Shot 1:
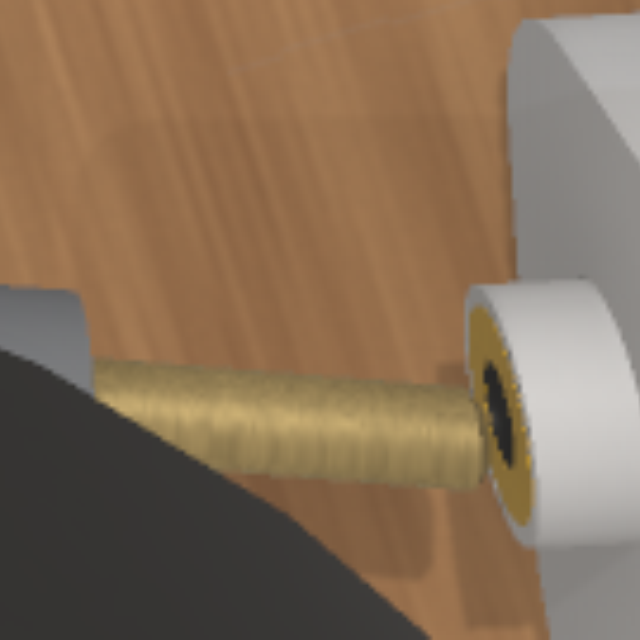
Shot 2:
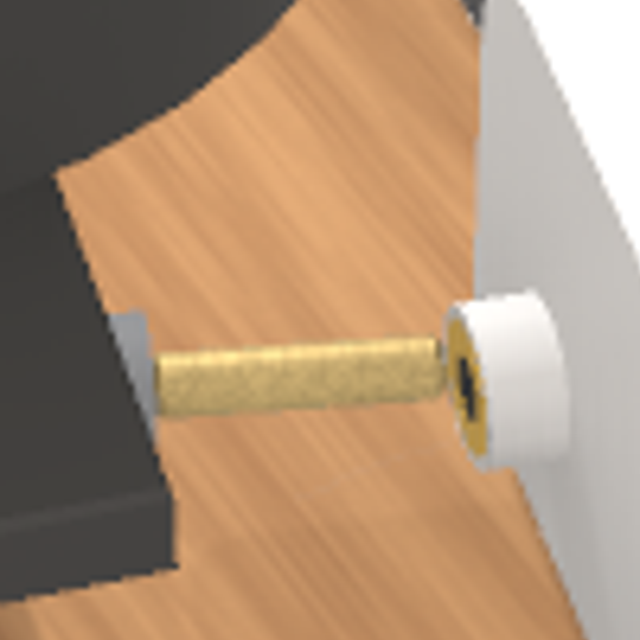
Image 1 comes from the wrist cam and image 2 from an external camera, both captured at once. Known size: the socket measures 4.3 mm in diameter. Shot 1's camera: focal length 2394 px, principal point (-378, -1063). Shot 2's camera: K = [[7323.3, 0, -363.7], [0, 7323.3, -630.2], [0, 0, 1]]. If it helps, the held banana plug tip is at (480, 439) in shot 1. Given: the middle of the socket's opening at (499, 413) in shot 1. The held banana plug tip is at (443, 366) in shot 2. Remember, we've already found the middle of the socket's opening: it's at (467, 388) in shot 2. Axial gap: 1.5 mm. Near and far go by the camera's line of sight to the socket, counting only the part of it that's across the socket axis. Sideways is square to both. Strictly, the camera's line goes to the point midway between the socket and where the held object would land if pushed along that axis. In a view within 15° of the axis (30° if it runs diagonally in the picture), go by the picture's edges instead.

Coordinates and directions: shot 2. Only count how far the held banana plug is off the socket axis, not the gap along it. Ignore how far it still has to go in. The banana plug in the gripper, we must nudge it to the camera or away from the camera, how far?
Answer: Away from the camera, 1.2 mm.
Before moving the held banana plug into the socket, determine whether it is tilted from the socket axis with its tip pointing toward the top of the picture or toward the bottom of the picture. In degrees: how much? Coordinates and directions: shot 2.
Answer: Down, 6°
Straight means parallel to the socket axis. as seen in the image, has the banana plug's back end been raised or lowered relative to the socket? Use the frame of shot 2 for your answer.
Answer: it's been raised.
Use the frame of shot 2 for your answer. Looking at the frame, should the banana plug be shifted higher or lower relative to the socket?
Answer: Lower
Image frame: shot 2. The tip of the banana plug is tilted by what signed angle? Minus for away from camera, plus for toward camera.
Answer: +6°
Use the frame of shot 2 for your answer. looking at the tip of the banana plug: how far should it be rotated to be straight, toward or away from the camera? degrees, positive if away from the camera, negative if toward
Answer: +6°
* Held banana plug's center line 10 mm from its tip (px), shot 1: (255, 421)
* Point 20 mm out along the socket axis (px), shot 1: (59, 436)
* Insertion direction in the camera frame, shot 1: [1.00, -0.08, -0.04]
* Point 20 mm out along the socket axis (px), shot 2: (148, 442)
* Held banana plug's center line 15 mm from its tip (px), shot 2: (197, 383)
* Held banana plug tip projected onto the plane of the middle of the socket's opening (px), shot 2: (467, 362)
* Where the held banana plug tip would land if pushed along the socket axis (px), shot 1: (513, 437)
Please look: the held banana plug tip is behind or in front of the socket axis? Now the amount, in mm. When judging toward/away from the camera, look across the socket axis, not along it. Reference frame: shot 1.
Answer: In front, 1.7 mm
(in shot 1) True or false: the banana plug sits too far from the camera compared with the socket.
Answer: False
